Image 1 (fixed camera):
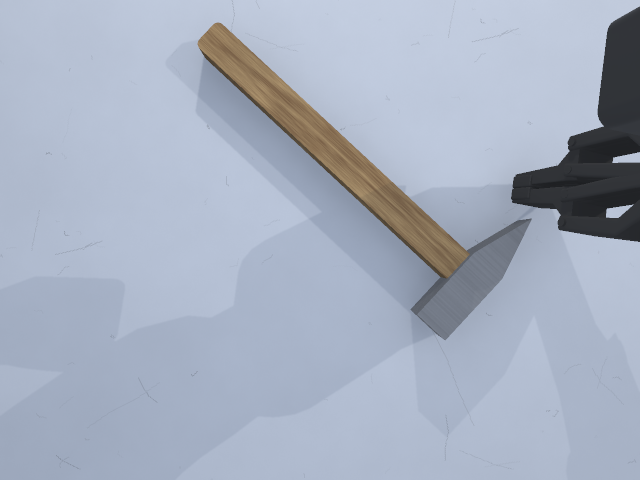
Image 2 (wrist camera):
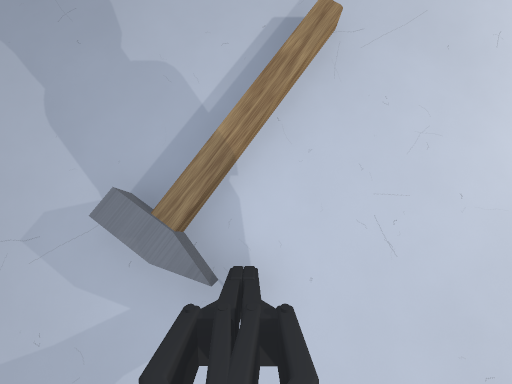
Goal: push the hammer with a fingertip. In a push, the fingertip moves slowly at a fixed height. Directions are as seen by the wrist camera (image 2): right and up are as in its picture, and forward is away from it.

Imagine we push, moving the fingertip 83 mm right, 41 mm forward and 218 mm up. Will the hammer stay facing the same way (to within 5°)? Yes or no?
Yes

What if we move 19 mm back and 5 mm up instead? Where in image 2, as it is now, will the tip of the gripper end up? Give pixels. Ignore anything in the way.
(243, 290)
